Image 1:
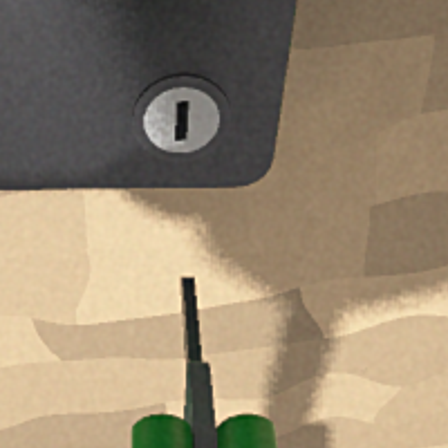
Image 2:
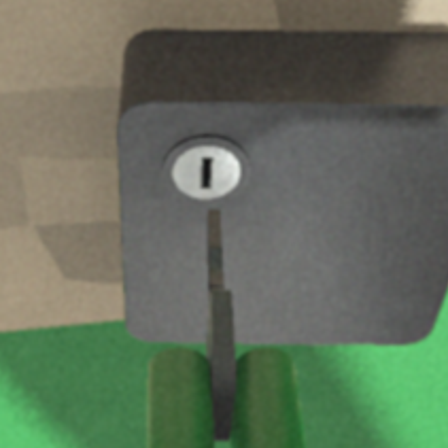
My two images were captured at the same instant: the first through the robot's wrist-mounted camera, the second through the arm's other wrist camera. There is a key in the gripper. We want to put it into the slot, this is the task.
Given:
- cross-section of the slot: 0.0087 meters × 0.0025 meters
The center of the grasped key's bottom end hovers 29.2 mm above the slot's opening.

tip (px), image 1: x=186, y=281
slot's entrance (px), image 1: x=181, y=121
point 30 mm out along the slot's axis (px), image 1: x=191, y=223
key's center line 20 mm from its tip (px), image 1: x=193, y=365
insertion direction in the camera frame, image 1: [-0.02, -0.76, 0.65]
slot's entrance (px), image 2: x=206, y=173
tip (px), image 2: x=213, y=214
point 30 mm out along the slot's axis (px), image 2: x=209, y=272
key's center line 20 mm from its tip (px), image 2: x=216, y=296
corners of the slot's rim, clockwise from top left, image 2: x=201, y=157, x=213, y=157, x=211, y=188, x=200, y=188
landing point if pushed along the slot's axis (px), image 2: x=210, y=117
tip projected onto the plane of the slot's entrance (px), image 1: x=178, y=181
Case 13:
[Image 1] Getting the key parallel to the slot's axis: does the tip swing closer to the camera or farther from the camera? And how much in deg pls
0°
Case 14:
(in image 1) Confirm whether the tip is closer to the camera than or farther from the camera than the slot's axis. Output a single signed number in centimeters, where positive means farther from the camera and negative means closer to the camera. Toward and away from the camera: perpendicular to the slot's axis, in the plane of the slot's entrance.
1.4
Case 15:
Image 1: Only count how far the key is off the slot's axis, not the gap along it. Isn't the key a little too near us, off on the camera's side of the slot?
No
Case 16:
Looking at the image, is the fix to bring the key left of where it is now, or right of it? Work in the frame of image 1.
The fix is to bring it right.
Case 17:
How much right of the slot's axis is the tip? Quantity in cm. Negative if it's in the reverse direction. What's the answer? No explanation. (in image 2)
0.1
